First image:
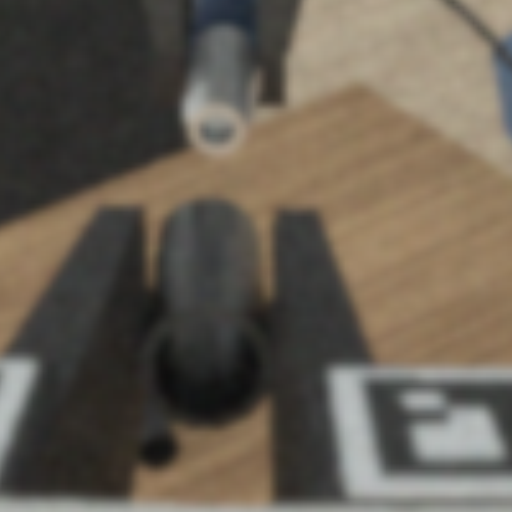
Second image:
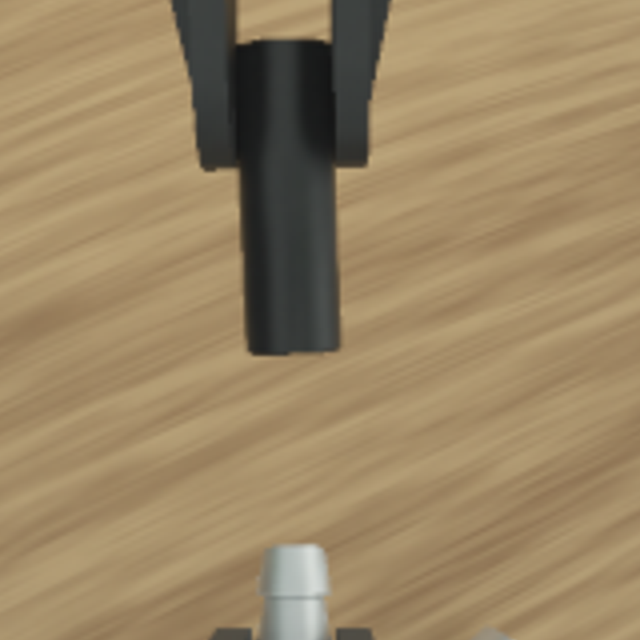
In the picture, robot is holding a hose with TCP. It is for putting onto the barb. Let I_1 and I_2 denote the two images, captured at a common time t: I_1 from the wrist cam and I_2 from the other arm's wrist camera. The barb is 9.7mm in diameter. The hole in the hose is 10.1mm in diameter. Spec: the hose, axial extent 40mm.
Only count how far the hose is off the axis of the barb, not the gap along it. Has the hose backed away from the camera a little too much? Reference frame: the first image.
Yes

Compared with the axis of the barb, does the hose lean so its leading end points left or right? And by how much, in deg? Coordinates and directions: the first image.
1° left

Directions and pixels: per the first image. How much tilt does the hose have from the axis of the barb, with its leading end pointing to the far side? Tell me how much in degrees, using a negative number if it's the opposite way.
15

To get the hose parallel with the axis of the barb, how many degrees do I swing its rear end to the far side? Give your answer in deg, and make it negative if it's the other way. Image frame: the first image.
15
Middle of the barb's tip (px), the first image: [216, 130]
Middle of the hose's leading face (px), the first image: [208, 246]
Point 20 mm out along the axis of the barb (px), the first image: [210, 203]
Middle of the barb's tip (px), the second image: [294, 547]
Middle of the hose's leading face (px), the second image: [293, 351]
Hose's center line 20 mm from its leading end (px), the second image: [287, 199]
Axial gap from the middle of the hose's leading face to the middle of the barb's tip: 25.6 mm
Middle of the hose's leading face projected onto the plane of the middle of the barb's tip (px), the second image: [293, 547]
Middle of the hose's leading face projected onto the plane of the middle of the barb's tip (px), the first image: [217, 148]

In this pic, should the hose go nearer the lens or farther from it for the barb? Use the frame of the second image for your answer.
Nearer

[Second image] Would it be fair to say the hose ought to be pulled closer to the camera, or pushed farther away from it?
pulled

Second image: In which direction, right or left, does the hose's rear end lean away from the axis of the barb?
Left

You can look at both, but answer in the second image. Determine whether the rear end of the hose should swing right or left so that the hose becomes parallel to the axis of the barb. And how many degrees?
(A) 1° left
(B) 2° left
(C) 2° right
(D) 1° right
C
